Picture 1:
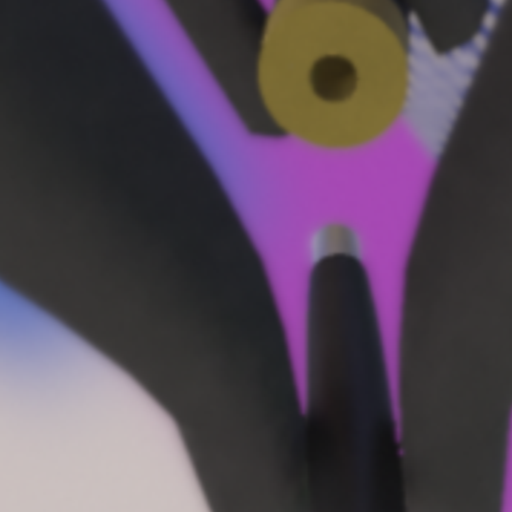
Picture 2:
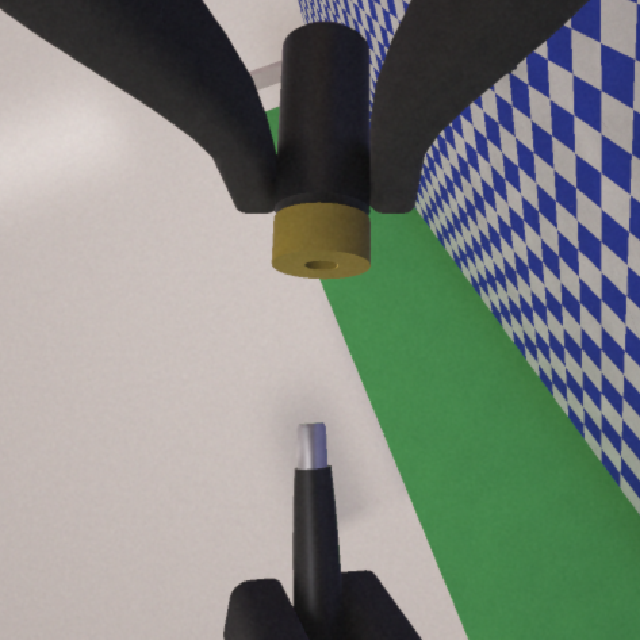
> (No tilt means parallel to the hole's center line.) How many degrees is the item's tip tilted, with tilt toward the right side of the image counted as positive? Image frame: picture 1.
-6°
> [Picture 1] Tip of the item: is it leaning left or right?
Left.
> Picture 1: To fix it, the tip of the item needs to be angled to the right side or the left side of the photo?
It needs to be angled to the right side.
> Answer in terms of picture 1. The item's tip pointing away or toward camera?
toward
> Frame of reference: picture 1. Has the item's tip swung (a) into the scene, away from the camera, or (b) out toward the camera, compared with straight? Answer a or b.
b
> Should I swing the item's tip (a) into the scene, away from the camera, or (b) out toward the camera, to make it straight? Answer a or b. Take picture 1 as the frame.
a
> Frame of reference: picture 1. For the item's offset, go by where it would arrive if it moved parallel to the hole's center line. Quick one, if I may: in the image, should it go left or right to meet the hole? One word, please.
left
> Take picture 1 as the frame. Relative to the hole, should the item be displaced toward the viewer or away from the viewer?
Toward the viewer
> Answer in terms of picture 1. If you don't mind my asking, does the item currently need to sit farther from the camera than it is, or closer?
closer
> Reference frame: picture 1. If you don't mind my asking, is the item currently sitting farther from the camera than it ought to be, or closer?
farther
